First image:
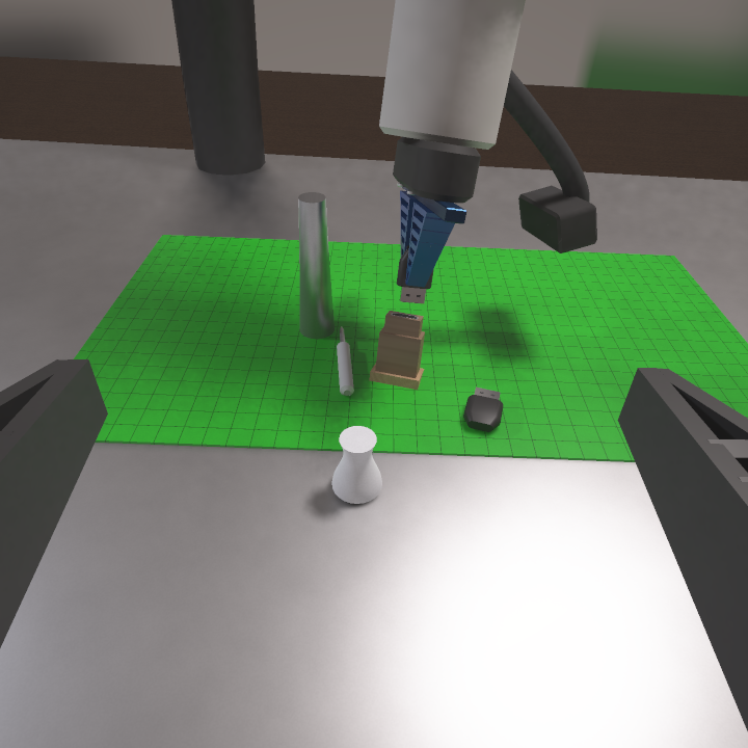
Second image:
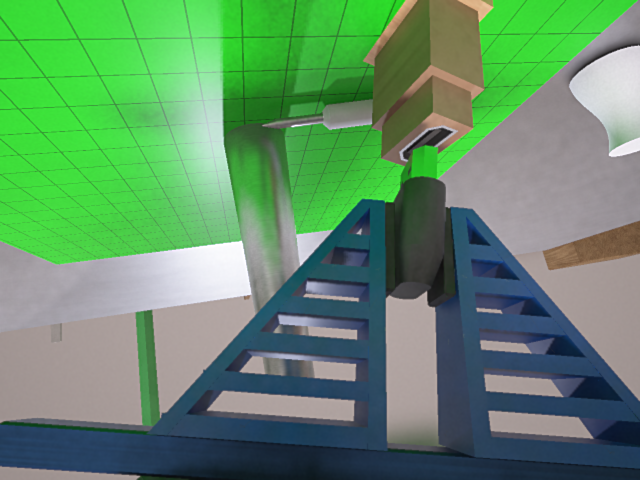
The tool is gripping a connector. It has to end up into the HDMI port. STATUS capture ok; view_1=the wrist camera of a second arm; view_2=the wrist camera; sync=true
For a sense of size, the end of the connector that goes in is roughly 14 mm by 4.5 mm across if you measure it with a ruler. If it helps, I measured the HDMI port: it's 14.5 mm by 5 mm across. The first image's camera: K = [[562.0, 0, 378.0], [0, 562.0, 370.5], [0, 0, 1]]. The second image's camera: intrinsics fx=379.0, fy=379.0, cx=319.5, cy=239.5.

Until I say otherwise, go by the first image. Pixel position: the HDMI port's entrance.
(404, 315)
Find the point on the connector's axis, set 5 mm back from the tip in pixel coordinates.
(412, 293)
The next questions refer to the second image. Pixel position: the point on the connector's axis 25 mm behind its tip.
(410, 270)
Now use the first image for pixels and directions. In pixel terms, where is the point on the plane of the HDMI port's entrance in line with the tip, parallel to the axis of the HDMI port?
(409, 314)
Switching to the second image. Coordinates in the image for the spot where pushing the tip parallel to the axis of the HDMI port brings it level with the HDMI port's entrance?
(416, 134)
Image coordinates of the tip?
(416, 163)
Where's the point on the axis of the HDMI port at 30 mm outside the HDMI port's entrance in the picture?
(425, 266)
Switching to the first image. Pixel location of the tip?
(411, 302)
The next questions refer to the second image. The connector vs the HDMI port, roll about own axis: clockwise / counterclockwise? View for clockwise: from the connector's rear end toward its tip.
Counterclockwise
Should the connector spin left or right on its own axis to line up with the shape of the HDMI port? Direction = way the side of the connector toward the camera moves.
Right
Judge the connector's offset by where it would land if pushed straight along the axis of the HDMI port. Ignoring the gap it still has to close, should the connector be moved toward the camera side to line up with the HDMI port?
No
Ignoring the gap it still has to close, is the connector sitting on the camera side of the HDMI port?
Yes
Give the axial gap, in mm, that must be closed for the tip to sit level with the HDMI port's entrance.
7.6 mm
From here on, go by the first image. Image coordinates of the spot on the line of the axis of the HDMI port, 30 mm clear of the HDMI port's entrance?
(411, 264)
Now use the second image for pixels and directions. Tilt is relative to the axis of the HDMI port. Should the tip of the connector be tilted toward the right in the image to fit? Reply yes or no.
no
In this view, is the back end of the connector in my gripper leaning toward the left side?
Yes
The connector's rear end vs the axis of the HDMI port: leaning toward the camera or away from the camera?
Toward
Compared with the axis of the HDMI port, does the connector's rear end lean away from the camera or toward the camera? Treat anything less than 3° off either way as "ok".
ok
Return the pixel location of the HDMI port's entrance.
(423, 144)
